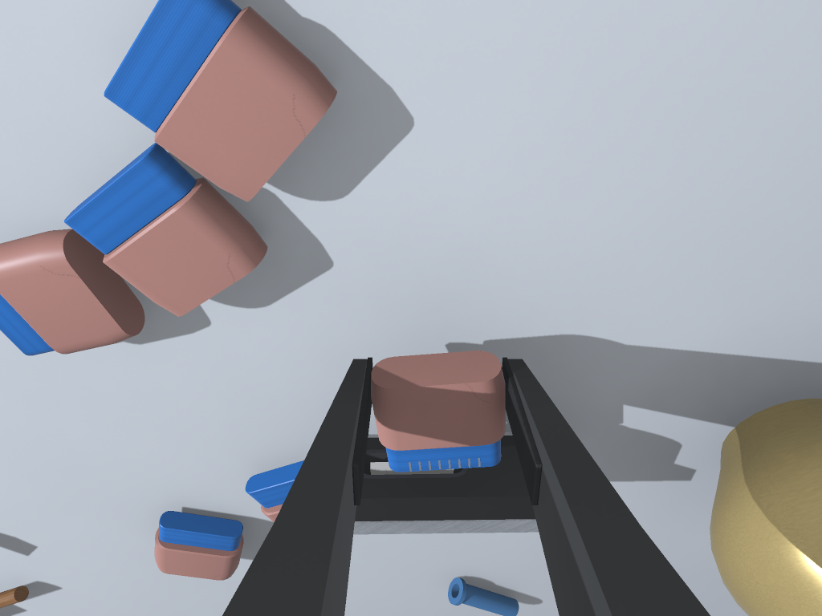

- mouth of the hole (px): (411, 463)
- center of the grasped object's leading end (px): (444, 459)
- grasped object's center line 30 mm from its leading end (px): (436, 375)
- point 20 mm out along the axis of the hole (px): (410, 419)
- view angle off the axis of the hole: 35°
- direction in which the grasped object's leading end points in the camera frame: [0.10, 0.82, 0.57]
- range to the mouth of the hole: 17.1 cm
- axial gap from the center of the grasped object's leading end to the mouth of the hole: 10.4 mm
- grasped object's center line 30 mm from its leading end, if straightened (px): (446, 384)
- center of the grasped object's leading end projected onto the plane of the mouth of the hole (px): (444, 481)
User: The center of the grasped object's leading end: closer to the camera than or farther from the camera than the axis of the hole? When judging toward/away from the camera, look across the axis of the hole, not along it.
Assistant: closer
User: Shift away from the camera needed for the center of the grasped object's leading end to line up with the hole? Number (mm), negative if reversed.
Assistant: 6.0
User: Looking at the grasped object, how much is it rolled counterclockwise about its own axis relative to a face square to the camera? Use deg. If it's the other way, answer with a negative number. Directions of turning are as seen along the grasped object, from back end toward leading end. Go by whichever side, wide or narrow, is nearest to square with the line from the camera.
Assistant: -2
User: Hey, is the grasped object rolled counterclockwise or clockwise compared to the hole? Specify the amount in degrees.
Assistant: 0°
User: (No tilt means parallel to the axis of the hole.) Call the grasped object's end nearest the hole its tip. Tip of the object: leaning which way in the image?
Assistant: Right
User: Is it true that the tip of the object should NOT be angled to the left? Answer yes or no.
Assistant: no
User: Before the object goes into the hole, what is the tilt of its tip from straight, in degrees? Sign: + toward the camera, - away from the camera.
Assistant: +5°
